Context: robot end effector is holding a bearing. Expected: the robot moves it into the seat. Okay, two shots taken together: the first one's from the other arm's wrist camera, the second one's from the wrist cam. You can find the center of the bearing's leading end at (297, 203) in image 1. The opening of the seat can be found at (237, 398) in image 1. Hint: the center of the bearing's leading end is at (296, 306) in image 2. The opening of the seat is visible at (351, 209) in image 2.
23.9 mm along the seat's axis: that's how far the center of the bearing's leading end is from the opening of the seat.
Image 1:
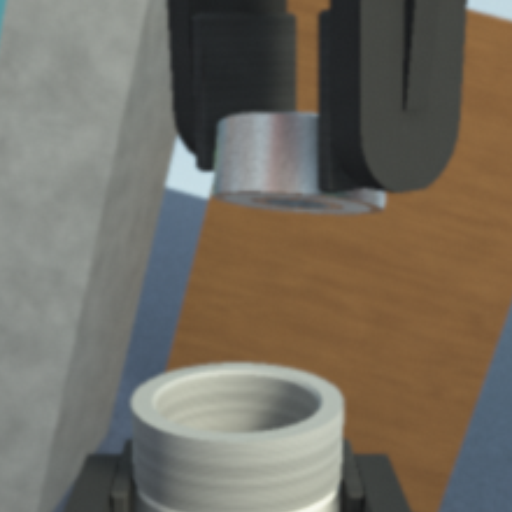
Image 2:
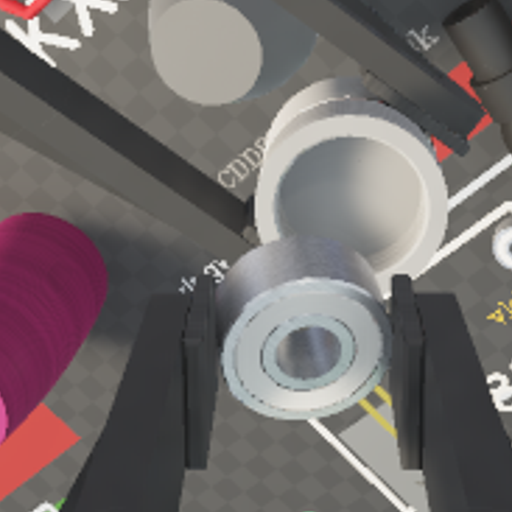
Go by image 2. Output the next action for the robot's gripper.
Swing the bearing's back end 11° left and 14° to the near side, pivoting on its leading end. Shift the bearing 6 mm right and 4 mm to the near side. Then slide it straight in.
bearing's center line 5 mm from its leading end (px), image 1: (301, 158)
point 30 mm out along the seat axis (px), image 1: (237, 144)
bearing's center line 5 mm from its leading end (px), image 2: (303, 334)
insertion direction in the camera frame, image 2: [0.05, -0.24, 0.97]
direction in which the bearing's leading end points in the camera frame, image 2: [-0.13, -0.46, 0.88]
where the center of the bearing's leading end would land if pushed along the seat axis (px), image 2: (302, 234)
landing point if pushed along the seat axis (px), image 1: (294, 408)

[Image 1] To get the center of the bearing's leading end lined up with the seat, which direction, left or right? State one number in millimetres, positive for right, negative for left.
-7

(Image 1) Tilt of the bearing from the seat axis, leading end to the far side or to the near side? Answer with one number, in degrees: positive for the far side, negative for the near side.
-17

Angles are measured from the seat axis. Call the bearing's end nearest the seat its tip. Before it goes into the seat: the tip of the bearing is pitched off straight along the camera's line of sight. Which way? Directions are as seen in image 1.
Toward the lens
